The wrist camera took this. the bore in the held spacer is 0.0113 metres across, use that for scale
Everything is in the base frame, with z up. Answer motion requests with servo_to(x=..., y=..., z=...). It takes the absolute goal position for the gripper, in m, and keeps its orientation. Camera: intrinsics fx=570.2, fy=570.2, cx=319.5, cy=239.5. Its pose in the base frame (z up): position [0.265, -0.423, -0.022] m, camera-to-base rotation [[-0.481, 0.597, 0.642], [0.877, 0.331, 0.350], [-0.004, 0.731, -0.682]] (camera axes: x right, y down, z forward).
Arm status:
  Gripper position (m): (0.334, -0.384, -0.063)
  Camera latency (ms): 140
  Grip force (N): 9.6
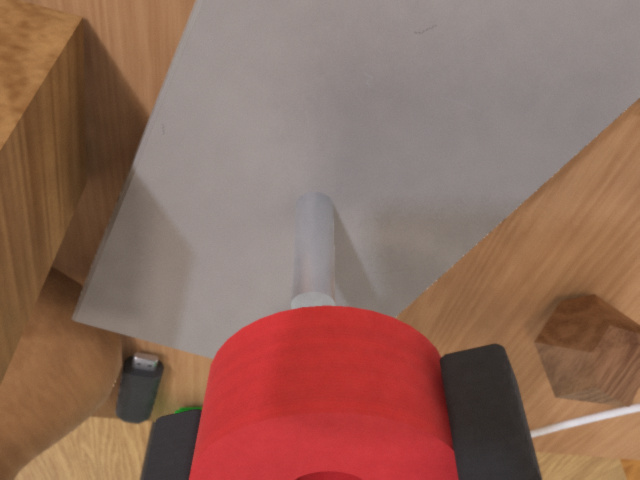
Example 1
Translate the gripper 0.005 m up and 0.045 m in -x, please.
servo_to(x=0.289, y=-0.384, z=-0.058)
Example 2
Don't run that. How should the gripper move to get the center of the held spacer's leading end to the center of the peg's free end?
servo_to(x=0.339, y=-0.384, z=-0.082)
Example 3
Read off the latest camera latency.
140 ms
